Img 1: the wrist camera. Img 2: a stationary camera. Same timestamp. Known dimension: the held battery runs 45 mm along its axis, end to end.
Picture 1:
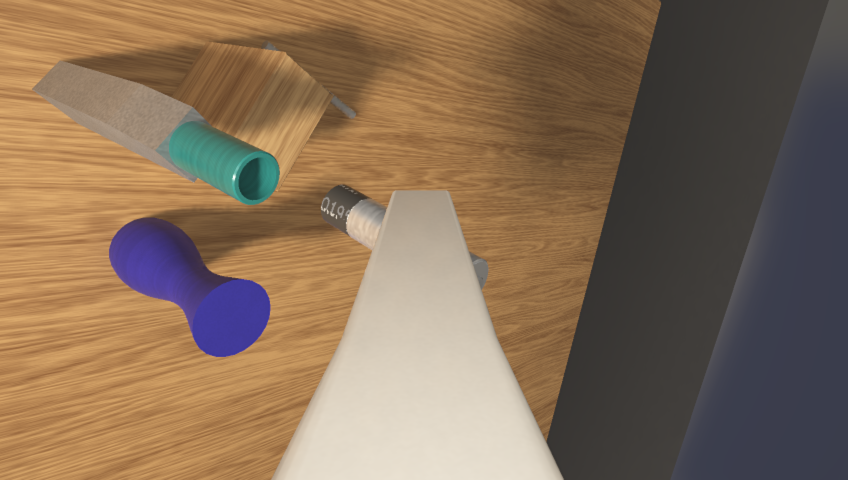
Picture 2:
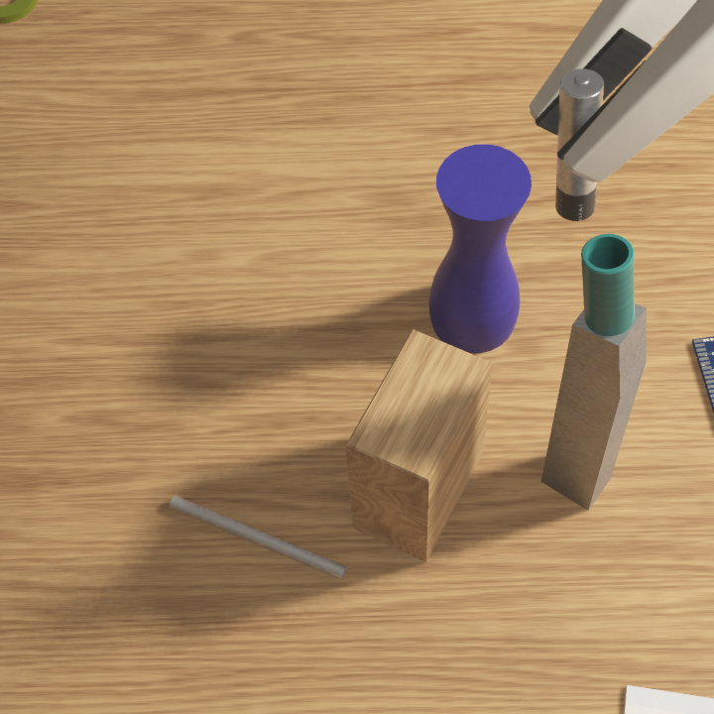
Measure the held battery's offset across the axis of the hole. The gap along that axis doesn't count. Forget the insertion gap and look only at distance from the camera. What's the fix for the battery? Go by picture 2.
Move it away from the camera.
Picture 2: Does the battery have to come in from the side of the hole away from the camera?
No
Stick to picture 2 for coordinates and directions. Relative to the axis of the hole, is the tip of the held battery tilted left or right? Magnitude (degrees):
4° left
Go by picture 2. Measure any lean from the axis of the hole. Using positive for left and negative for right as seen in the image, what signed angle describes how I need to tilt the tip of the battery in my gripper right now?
-4°
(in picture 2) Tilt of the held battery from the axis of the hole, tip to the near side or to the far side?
Near side
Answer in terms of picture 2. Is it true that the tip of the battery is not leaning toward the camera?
No
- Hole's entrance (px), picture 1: (257, 179)
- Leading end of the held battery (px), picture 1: (337, 203)
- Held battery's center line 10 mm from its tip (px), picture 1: (363, 219)
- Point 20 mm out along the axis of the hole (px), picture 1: (309, 205)
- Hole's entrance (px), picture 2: (607, 252)
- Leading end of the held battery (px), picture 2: (575, 207)
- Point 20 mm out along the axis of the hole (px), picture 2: (606, 205)
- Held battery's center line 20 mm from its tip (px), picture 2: (578, 153)
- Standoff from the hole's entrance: 21 mm
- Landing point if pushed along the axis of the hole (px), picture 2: (578, 256)
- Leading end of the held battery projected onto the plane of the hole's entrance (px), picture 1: (283, 177)
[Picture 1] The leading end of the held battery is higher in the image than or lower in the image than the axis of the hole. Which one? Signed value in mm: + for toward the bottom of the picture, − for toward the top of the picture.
-3
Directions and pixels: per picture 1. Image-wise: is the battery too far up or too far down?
Too far up
